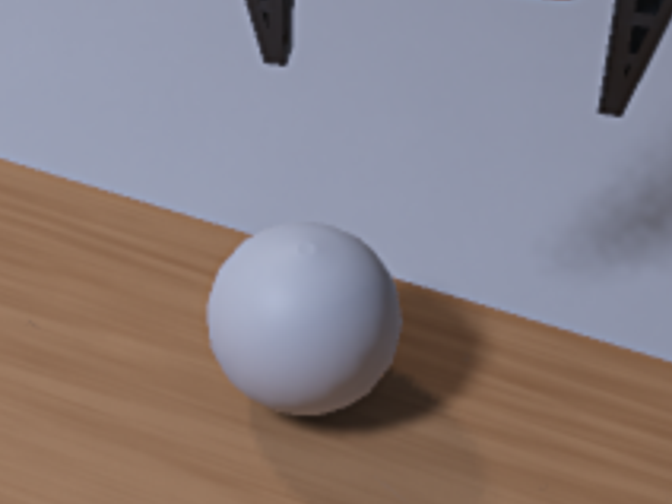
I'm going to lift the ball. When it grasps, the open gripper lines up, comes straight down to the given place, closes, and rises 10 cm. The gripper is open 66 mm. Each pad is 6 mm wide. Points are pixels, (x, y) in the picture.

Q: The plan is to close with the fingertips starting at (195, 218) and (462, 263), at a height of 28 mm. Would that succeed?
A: No
